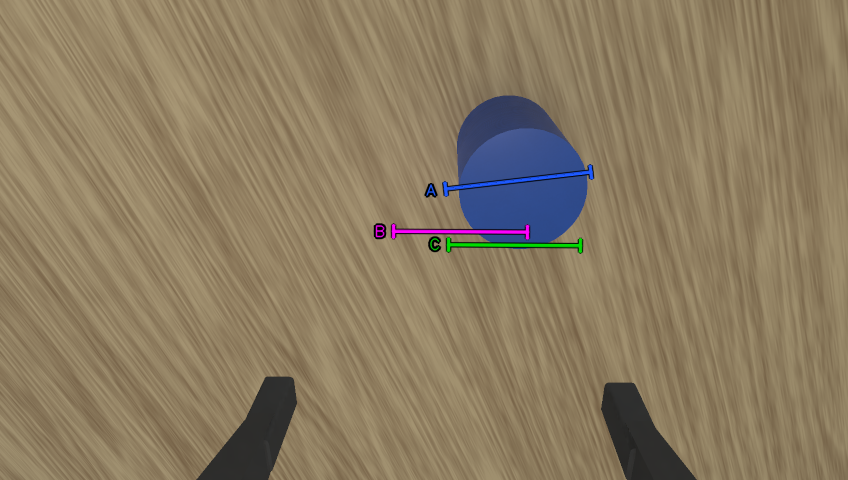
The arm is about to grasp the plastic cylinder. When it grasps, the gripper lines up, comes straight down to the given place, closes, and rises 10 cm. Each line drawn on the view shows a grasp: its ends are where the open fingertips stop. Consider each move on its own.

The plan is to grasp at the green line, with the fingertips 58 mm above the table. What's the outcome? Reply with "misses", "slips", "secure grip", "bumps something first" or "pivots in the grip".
misses

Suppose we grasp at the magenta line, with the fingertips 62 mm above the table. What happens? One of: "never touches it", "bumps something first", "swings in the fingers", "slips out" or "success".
bumps something first
